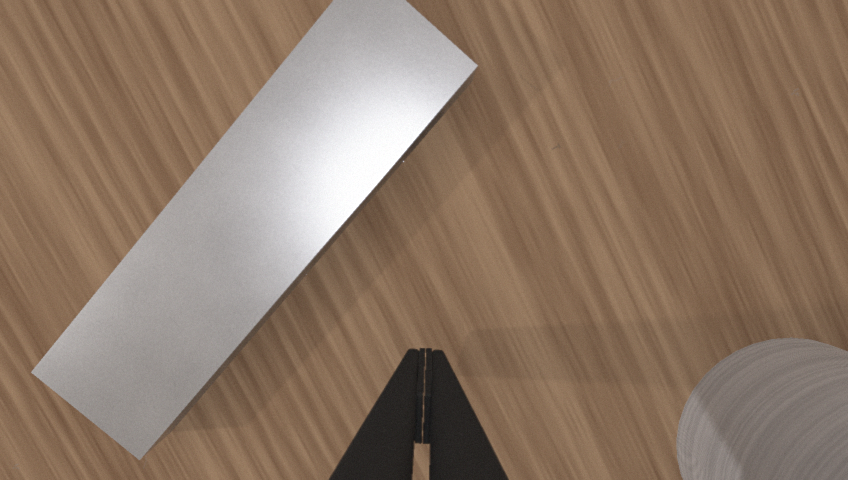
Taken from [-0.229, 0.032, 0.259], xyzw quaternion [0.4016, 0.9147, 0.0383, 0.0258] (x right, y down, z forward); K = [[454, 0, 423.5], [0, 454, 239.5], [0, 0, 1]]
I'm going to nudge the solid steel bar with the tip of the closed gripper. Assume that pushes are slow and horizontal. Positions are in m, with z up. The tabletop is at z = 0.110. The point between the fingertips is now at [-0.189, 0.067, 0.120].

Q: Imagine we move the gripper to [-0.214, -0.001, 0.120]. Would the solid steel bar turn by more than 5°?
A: Yes

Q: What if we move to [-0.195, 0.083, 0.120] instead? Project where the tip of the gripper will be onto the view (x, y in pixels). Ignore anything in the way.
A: [478, 388]

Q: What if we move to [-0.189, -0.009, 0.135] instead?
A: [220, 204]
